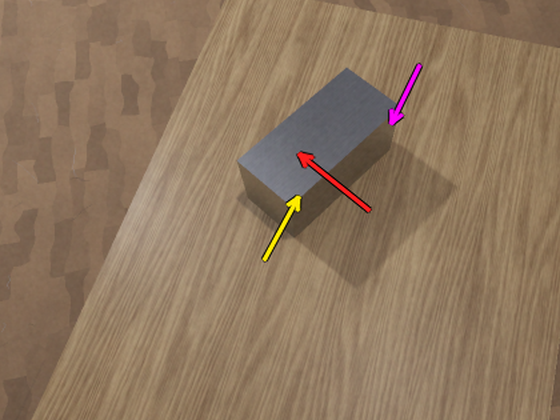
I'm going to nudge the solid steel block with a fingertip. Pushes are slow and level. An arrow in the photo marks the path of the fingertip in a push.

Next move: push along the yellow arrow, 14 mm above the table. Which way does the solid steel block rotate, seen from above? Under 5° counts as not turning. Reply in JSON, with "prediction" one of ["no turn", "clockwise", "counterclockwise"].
{"prediction": "no turn"}
